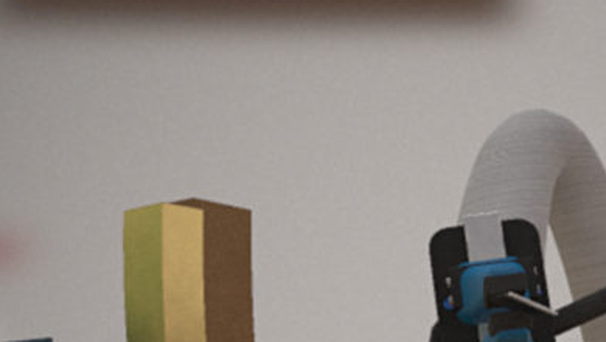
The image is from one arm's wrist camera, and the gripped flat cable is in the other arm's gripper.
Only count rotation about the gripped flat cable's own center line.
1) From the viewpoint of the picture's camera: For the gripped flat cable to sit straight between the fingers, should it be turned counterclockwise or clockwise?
Counterclockwise
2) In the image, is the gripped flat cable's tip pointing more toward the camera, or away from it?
Toward
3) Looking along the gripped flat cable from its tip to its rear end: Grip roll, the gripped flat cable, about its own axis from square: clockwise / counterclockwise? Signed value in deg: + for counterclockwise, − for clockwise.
-29.0
